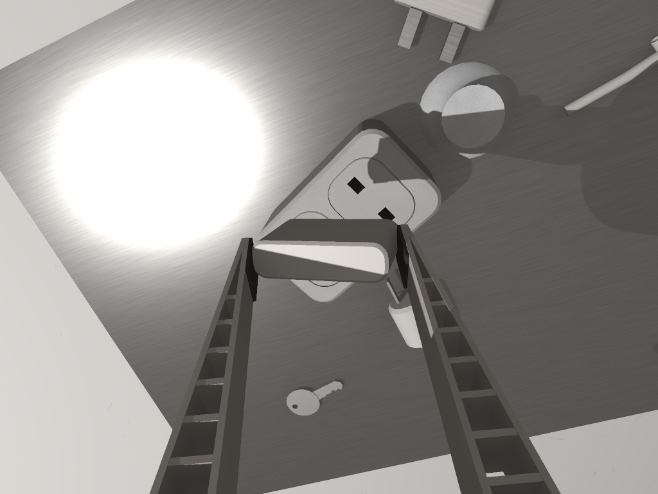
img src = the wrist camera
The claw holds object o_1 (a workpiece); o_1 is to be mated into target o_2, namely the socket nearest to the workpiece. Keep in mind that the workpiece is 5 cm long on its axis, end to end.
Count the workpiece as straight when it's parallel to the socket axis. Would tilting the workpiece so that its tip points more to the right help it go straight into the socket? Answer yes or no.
no
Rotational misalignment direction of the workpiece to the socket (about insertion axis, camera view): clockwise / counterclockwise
counterclockwise
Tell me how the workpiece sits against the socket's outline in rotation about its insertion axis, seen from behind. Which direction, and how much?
Counterclockwise, 49 degrees
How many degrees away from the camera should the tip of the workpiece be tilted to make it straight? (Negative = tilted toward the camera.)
-5°
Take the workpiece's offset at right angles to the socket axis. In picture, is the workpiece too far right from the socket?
No
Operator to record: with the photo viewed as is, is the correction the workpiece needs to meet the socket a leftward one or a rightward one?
Rightward
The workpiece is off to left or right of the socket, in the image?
Left
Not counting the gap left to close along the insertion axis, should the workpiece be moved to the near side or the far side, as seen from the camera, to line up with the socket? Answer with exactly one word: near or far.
far
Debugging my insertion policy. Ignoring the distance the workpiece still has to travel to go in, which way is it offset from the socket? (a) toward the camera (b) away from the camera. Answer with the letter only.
a
